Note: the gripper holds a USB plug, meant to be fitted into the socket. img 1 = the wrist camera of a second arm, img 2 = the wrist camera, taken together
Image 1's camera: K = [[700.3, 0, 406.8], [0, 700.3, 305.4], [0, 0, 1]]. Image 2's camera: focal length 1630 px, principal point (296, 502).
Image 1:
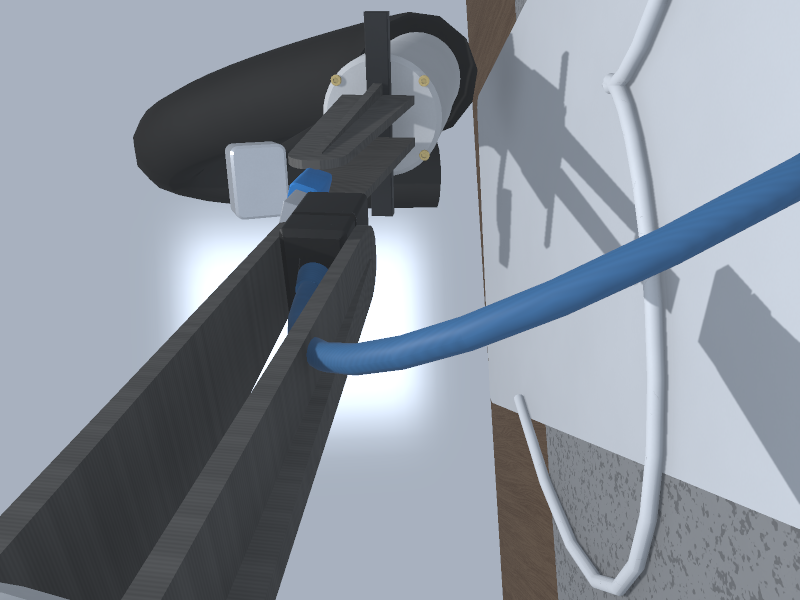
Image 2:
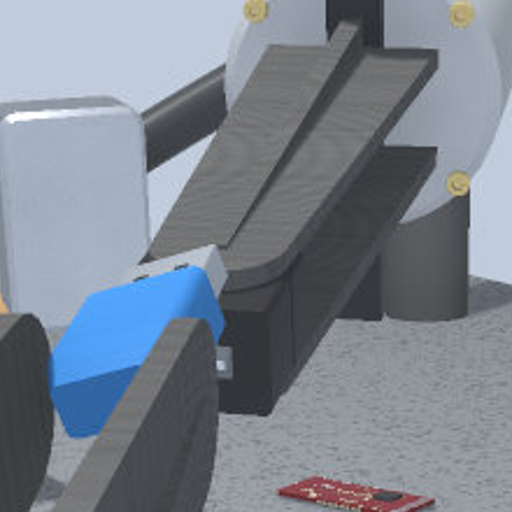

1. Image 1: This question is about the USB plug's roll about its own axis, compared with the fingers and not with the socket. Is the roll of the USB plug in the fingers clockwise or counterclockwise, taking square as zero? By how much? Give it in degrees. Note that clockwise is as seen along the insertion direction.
Counterclockwise, 17°
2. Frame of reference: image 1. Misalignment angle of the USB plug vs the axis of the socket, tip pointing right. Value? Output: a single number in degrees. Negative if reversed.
0
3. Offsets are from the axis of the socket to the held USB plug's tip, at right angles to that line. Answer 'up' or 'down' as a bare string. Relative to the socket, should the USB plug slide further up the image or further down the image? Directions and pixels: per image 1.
up
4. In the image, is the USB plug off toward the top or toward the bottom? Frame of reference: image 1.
Bottom
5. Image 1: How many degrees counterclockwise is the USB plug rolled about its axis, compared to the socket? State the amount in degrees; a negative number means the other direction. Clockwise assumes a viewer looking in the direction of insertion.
17
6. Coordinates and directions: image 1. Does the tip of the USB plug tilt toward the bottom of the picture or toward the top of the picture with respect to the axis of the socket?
Up
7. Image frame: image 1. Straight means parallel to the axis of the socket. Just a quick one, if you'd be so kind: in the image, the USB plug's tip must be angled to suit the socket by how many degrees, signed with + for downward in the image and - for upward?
+4°
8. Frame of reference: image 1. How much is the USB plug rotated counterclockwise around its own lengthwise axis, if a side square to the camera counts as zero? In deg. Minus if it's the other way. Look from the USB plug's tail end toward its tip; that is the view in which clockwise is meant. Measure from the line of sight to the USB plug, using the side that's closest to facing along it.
-26
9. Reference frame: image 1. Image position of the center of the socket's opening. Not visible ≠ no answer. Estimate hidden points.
(339, 235)
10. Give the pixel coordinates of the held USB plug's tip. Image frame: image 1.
(286, 223)
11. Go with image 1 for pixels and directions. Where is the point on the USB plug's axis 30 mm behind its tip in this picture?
(314, 192)
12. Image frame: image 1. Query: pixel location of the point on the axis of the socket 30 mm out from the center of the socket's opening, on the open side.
(362, 192)
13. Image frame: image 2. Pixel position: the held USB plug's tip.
(177, 272)
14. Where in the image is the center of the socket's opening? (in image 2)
(188, 360)
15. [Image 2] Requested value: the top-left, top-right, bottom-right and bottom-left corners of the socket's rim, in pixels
(143, 341), (231, 346), (233, 379), (146, 373)
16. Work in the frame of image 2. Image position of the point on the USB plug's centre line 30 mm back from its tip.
(119, 378)
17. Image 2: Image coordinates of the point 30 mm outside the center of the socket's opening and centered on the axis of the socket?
(122, 464)
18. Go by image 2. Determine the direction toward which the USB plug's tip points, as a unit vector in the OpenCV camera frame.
[0.14, -0.50, 0.86]
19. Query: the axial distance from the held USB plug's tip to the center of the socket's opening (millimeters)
15.0 mm
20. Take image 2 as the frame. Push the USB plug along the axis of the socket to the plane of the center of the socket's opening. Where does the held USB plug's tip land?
(208, 229)
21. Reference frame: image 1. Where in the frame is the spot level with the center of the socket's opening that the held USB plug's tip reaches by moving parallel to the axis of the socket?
(269, 246)
